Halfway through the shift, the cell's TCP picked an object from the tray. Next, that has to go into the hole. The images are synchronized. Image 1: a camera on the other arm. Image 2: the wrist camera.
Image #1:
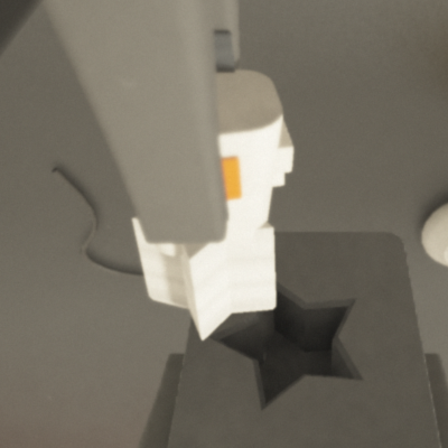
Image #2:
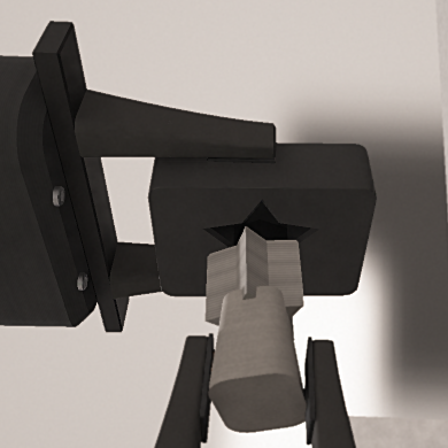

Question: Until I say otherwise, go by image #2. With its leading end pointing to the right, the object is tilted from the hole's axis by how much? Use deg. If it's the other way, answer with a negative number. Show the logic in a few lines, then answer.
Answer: Leading end at (255, 255)
30 mm back along its center line: (259, 374)
If it were straight, that would be at (256, 373)
The difference has a component of 3.4 px to the right
At about 5.07 px/mm, that's 3.4 / 5.07 = 0.7 mm
Its rear end leans asin(0.7 / 30) = 1° that way, so its leading end points to the left
Answer: -1

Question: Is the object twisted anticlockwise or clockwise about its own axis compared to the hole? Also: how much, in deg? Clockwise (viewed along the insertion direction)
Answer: Anticlockwise, 13°

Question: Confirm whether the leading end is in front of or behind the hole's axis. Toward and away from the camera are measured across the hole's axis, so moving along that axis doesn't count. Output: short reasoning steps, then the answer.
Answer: Image #2: leading end at (255, 255), hole at (261, 241)
Image #1: leading end at (216, 289), hole at (292, 336)
Let g be the gap along the axis, d the offset away from image #2's camera, and s the offset to the right in image #2
s ≈ -1.4 mm
In image #2 it looks 3.3 mm out along the axis: 0.75 g + 0.66 d = 3.3
In image #1 it looks -12.6 mm across the axis (right is positive): 1.0 d + 0.01 s = -12.6
Solving: g = 15.5 mm, d = -12.6 mm
Answer: In front

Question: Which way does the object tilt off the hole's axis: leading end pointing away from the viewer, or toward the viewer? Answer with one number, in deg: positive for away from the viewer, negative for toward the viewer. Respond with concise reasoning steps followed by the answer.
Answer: If it were straight, the object would be seen about 50° from end-on
It's seen about 51° from end-on
Its rear end leans 51 - 50 = 1° away from the viewer, so its leading end points toward the viewer
Answer: -1
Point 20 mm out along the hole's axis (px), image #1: (290, 263)
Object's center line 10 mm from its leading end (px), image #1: (211, 247)
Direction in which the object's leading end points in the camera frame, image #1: [-0.01, 0.79, 0.61]
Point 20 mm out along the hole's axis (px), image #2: (261, 304)
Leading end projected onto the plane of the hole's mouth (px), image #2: (255, 208)
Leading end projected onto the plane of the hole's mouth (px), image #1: (224, 344)

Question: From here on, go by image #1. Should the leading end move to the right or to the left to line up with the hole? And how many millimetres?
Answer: Right, 12.7 mm
